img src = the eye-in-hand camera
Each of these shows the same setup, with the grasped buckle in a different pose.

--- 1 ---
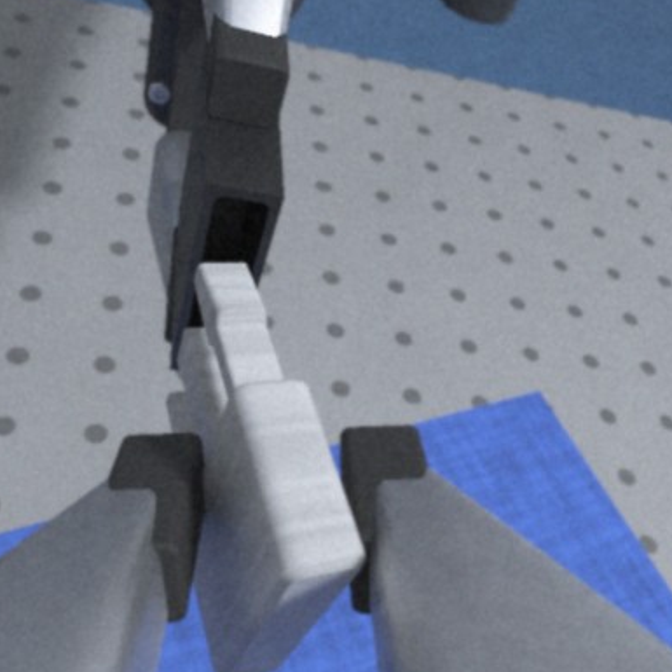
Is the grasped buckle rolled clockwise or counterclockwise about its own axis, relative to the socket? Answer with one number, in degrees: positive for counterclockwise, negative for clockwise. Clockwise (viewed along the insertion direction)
0

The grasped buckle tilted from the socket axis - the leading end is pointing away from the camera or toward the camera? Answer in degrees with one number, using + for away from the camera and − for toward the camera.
-5
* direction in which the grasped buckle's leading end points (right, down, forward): [-0.30, -0.83, 0.48]

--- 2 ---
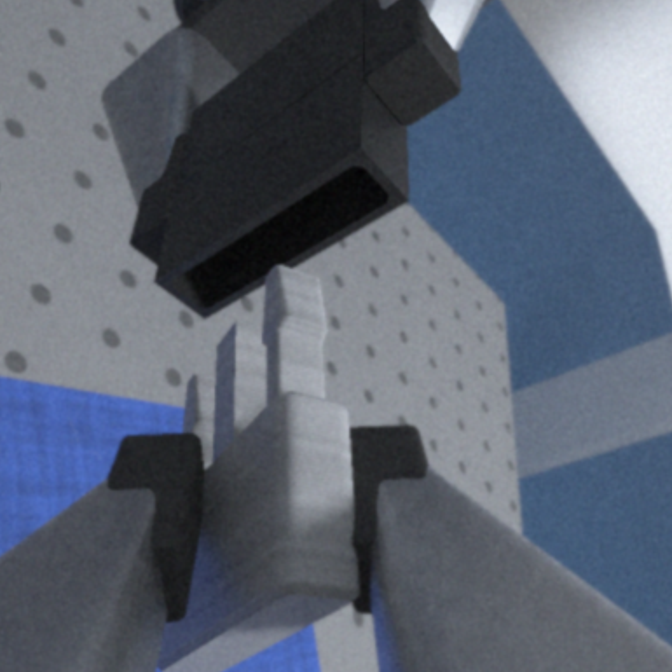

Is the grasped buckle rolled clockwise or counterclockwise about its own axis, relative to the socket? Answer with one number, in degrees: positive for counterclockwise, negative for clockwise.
+21

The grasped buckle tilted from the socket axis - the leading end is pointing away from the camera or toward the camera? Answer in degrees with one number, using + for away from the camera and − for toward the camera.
-5
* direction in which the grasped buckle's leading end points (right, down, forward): [-0.04, -0.86, 0.51]

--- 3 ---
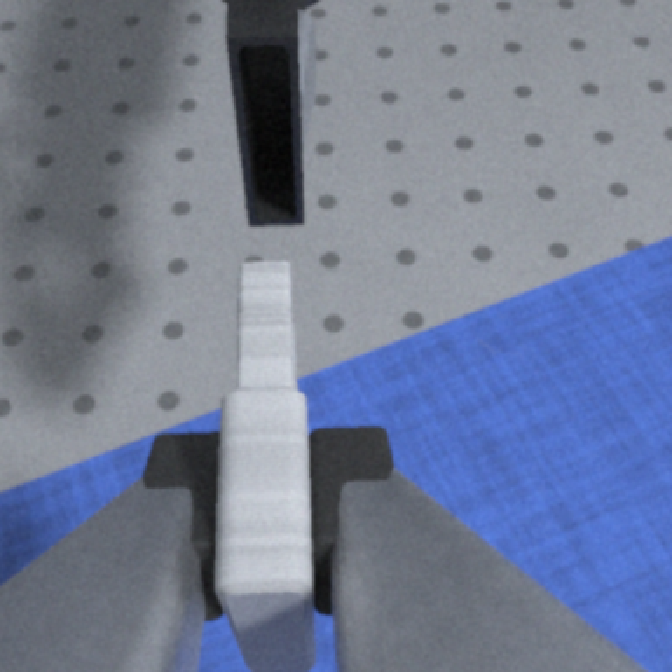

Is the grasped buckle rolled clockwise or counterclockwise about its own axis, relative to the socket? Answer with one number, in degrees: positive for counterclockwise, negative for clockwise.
0

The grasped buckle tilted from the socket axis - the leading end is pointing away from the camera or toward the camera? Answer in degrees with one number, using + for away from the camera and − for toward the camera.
0
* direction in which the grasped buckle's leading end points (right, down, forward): [-0.04, -0.86, 0.51]

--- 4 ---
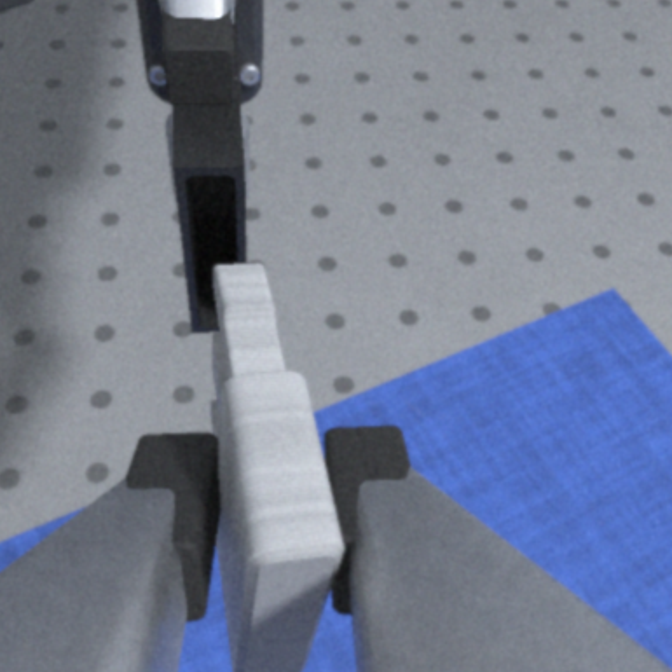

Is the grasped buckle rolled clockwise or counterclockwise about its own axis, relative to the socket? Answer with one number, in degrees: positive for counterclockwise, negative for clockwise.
-4

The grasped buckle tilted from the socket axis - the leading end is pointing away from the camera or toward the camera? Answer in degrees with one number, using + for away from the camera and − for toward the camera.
+3
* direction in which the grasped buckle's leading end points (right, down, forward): [-0.20, -0.79, 0.57]

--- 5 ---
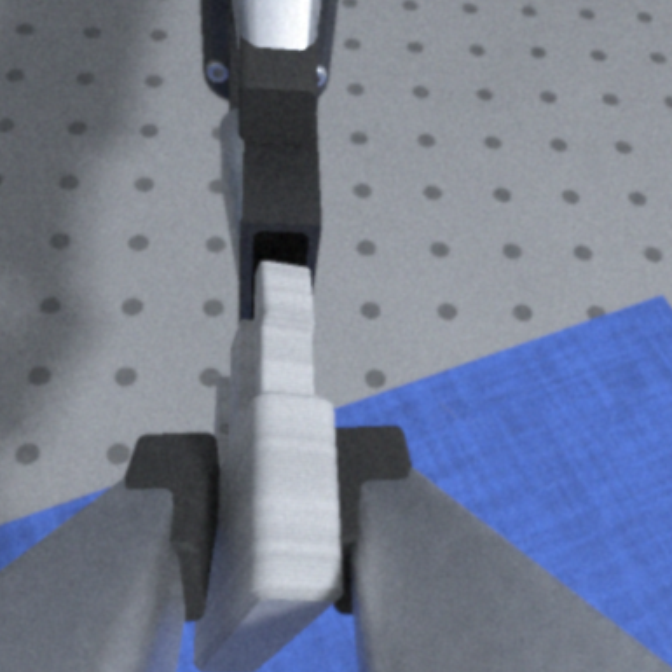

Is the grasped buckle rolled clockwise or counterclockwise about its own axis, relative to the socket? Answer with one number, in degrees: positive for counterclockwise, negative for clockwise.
-12

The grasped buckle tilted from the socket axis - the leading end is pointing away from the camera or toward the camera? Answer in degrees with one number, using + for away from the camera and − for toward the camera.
0
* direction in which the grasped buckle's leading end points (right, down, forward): [-0.04, -0.87, 0.49]

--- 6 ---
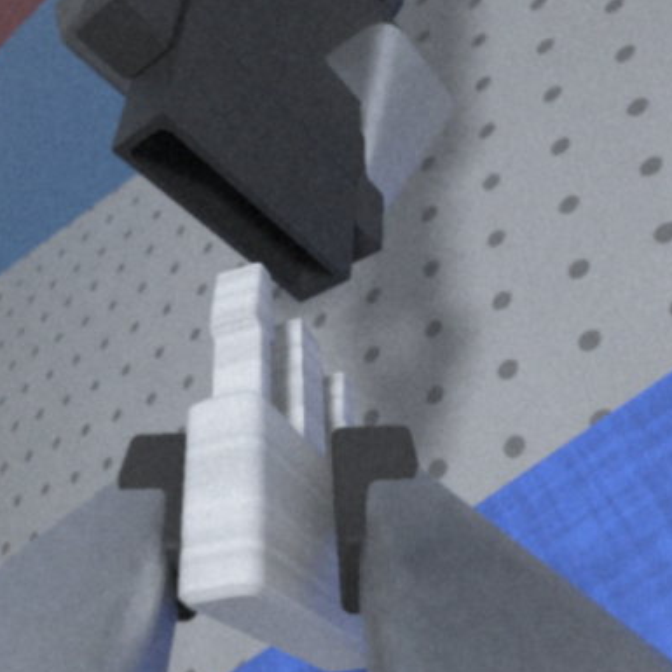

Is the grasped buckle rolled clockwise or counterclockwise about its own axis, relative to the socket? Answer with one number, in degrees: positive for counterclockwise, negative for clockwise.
-16

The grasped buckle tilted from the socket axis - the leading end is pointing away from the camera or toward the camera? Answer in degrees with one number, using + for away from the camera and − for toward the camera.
0
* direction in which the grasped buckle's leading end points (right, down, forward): [-0.04, -0.86, 0.51]

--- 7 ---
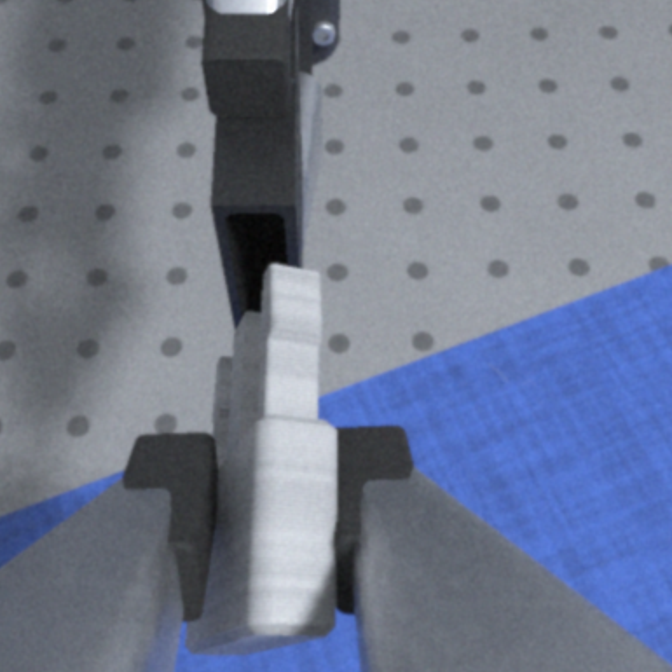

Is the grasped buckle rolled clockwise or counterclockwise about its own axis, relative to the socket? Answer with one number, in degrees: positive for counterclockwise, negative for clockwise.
-19

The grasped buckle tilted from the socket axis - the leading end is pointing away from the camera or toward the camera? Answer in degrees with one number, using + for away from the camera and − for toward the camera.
-5
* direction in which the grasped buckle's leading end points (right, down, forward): [0.01, -0.93, 0.36]

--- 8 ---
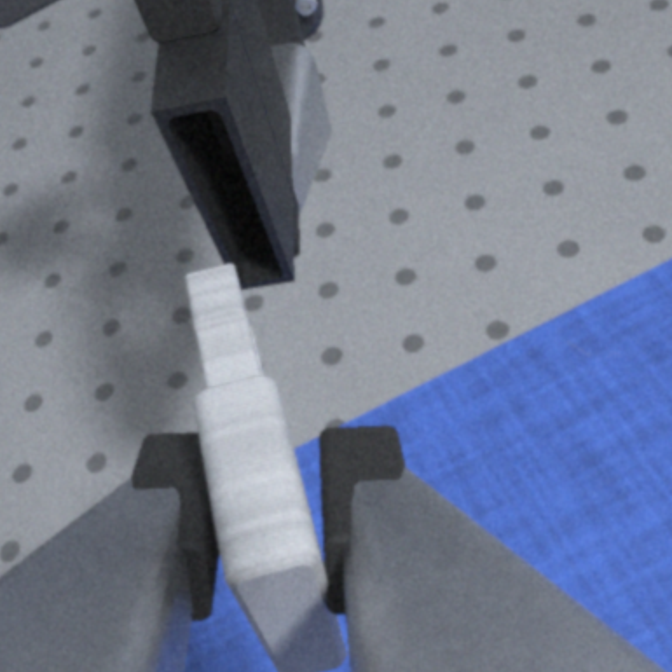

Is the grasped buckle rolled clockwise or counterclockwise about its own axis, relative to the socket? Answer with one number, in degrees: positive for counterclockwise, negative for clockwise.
-6

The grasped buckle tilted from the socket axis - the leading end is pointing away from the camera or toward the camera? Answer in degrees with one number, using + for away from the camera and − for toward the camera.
+5
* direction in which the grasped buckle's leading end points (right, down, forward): [-0.24, -0.80, 0.55]
